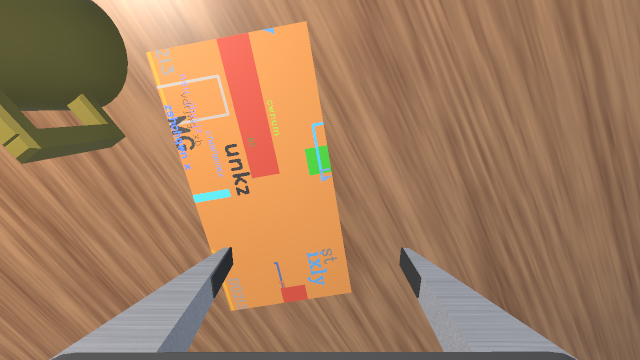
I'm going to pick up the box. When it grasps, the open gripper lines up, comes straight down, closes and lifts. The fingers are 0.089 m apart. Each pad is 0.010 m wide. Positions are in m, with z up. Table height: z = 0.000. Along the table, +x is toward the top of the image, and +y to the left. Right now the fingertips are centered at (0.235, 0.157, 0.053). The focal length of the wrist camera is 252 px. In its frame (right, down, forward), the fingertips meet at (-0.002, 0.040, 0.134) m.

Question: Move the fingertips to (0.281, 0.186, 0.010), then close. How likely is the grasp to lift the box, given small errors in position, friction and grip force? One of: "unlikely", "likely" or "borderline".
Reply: borderline

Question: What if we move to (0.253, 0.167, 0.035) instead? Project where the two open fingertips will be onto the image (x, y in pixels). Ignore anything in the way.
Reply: (222, 209) and (375, 209)

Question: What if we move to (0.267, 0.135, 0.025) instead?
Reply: (278, 181) and (425, 182)

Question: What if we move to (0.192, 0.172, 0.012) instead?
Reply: (235, 276) and (356, 276)

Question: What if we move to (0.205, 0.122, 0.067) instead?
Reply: (298, 322) and (472, 322)

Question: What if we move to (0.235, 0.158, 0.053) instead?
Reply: (230, 255) and (397, 255)

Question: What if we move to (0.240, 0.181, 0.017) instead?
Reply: (212, 218) and (347, 218)
